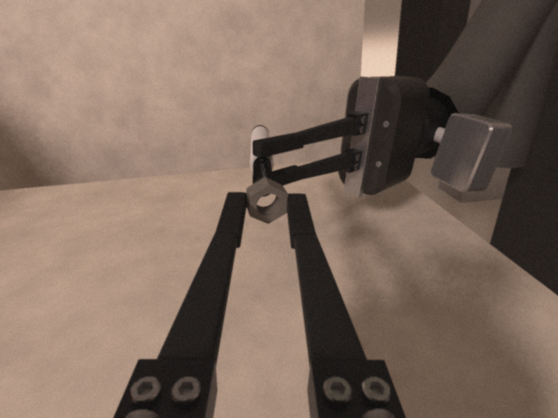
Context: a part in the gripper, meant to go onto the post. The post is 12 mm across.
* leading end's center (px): (264, 196)
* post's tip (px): (263, 187)
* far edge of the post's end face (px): (263, 196)
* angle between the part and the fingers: 14°
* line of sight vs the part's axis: 29°
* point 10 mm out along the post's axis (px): (263, 194)
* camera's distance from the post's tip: 17.3 cm
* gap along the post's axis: 8 mm
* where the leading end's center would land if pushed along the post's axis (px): (264, 190)
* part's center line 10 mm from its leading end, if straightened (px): (265, 204)
